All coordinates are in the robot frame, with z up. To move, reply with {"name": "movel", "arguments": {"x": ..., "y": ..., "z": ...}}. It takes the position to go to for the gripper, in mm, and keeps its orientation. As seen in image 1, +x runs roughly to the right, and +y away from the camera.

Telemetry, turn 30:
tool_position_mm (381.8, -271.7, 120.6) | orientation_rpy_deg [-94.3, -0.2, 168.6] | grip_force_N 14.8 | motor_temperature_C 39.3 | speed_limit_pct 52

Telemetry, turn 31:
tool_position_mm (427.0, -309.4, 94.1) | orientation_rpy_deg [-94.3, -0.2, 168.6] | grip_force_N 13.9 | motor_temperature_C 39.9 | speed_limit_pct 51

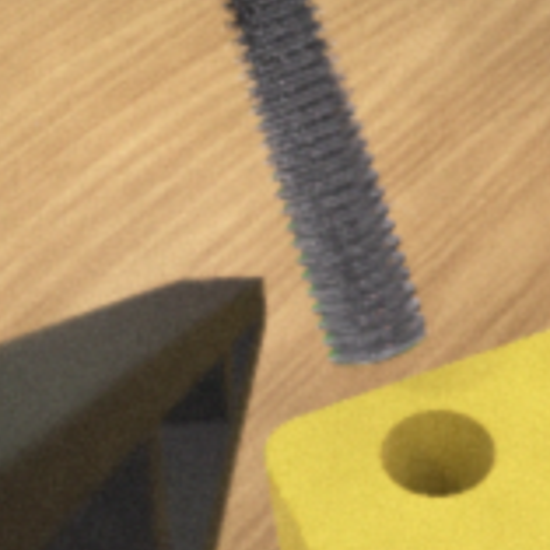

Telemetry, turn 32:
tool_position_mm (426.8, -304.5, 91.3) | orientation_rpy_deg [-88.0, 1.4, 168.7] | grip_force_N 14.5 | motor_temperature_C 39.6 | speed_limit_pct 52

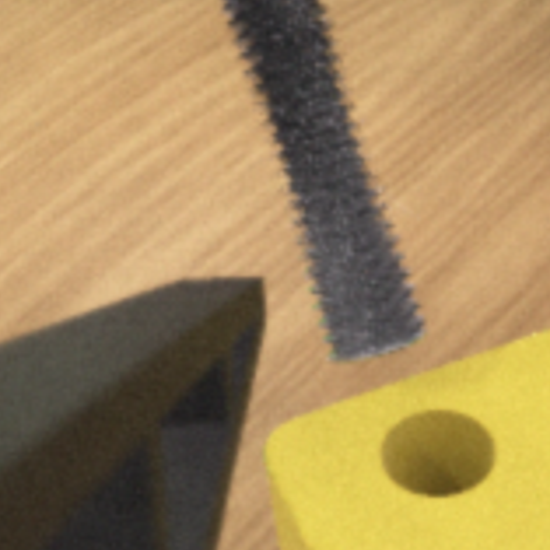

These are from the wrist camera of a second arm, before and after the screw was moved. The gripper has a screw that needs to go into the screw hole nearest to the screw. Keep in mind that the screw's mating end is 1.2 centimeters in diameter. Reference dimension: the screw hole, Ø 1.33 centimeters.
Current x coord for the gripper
426.8 mm
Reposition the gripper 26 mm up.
{"name": "movel", "arguments": {"x": 426.8, "y": -304.5, "z": 117.3}}
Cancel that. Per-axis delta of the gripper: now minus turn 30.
(45.0, -32.8, -29.3)
